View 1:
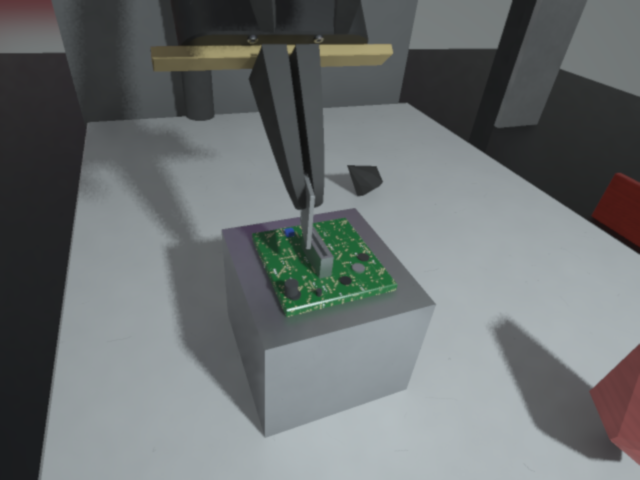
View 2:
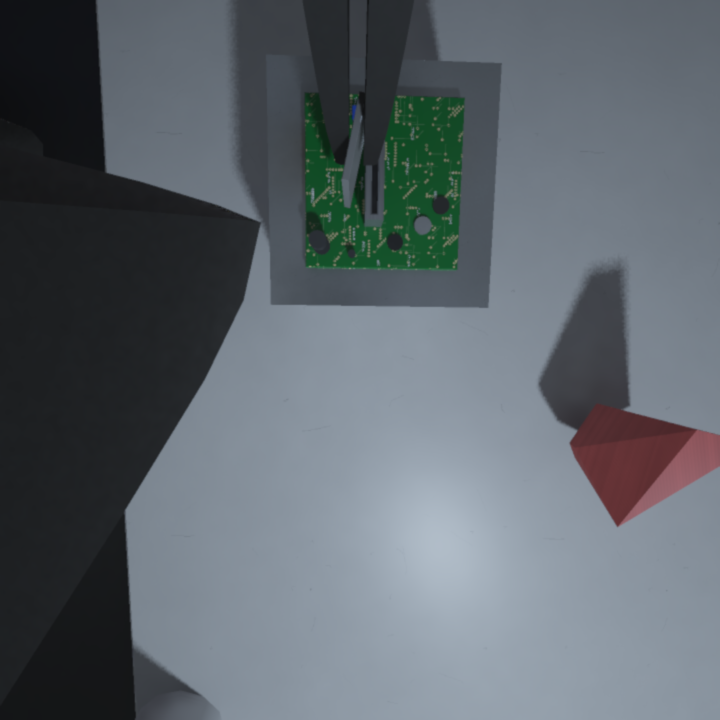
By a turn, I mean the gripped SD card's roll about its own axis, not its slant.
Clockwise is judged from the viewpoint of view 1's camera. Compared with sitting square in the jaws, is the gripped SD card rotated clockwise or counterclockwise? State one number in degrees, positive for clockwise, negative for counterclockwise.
11.6
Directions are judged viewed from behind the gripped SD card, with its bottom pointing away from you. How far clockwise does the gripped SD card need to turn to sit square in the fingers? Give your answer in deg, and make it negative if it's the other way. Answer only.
-11.6
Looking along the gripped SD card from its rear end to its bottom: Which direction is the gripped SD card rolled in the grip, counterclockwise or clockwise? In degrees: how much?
11.6° clockwise
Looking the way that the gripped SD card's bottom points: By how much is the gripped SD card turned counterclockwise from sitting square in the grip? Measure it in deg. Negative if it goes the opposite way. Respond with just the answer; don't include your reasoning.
-11.6
